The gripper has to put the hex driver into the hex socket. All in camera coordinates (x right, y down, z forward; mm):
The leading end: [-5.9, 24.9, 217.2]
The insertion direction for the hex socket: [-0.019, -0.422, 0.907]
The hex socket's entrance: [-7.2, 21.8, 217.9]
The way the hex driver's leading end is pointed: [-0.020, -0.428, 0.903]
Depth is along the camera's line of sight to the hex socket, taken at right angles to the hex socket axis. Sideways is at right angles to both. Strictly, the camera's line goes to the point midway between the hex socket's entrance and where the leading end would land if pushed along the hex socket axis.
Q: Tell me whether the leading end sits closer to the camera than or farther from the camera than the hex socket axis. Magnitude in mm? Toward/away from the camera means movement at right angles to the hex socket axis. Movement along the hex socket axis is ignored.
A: farther, 3 mm
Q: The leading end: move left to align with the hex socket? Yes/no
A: yes
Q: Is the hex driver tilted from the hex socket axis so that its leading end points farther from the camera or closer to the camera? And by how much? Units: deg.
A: 0 deg
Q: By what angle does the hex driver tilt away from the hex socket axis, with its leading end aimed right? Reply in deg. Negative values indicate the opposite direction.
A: 0
